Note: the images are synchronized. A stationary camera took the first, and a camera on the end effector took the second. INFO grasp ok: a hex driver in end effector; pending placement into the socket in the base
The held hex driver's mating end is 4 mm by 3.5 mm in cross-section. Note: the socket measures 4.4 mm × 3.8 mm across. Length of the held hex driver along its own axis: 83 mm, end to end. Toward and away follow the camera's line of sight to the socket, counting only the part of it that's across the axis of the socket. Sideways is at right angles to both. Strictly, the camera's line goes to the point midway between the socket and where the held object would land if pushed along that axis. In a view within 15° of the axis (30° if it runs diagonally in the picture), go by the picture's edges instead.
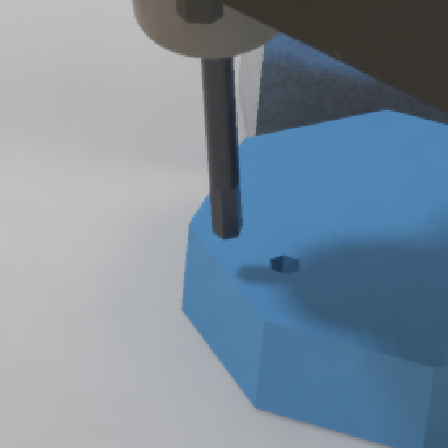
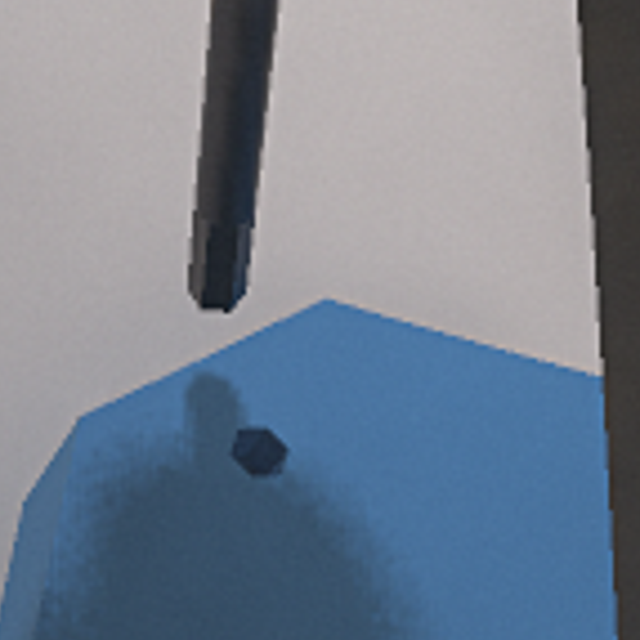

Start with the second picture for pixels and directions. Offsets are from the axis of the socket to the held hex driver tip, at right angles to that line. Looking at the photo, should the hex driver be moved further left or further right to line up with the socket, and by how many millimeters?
Further right, 8.8 mm
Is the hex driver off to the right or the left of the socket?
It's off to the left.
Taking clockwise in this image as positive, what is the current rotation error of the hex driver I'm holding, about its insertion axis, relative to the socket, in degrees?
+18°
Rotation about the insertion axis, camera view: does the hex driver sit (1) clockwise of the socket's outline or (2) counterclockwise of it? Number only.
1
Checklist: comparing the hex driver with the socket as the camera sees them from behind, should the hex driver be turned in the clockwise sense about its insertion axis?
No
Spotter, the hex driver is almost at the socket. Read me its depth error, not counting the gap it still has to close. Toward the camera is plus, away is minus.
-3.2 mm
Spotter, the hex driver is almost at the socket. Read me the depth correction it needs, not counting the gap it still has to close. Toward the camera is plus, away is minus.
+3.2 mm
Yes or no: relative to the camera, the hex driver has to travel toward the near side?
Yes
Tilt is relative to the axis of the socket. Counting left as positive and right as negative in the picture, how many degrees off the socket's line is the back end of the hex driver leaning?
16°
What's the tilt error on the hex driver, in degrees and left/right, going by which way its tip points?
16° right
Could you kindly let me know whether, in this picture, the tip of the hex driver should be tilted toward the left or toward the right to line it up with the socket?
The tip should be tilted toward the left.
